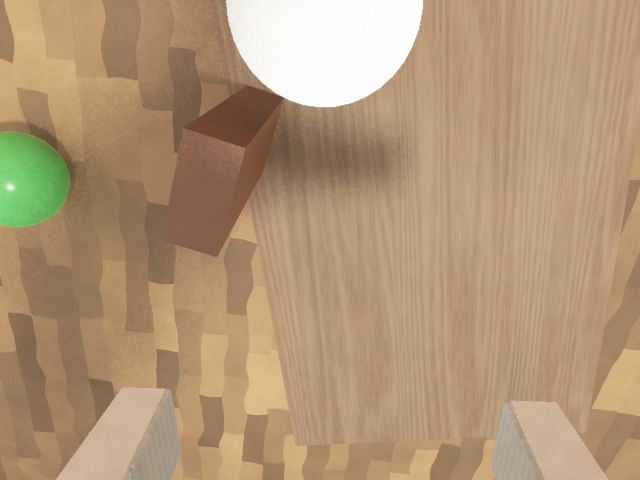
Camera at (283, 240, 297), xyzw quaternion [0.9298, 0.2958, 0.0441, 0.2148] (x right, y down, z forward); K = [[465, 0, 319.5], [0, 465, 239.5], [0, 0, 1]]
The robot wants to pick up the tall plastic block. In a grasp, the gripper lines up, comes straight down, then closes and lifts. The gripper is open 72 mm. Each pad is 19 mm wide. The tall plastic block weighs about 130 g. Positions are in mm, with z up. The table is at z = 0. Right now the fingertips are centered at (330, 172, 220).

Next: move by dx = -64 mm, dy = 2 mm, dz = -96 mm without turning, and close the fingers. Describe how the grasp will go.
It's held firmly, and lifts cleanly.

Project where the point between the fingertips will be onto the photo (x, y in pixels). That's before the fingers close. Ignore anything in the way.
(205, 148)

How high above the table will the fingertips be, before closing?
123 mm
